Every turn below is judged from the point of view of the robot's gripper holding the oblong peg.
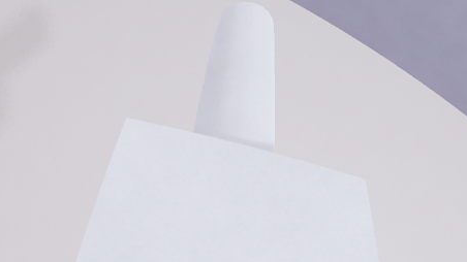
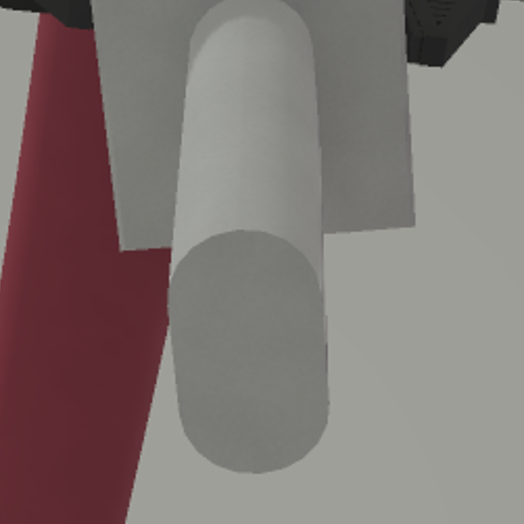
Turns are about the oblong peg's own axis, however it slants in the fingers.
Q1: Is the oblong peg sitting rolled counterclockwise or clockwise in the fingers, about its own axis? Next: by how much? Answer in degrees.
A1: Clockwise, 14 degrees
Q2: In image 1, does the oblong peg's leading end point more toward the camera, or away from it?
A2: Away
